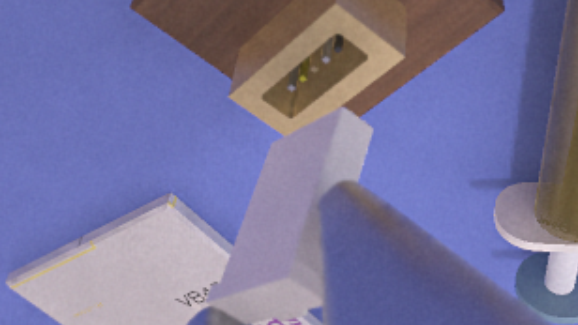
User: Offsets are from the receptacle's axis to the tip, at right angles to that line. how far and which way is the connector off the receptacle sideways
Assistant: 2 mm right
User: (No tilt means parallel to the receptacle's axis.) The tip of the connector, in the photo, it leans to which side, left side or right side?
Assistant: right
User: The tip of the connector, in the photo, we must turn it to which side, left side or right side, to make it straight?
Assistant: left
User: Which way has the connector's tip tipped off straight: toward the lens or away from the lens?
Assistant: Toward the lens, by 12.5°.
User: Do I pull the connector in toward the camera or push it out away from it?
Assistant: Pull it in toward the camera, 1 mm.
